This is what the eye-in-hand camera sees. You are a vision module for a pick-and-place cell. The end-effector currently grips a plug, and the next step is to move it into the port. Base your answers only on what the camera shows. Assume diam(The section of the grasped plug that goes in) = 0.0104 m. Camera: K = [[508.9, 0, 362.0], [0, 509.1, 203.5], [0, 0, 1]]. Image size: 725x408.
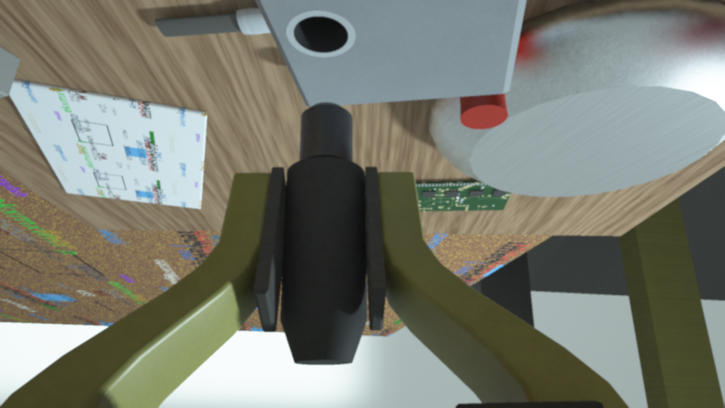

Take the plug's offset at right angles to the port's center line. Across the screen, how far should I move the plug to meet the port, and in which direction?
2 mm to the left
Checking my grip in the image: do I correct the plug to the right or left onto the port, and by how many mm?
Left, 2 mm
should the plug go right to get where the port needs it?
no
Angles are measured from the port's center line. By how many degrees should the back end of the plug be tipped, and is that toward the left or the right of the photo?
2°, toward the left.
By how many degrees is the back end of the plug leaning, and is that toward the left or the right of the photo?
2°, toward the right.
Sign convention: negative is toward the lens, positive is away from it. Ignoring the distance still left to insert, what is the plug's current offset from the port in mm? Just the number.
9
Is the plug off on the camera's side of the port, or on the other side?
the other side
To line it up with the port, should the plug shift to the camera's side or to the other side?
the camera's side
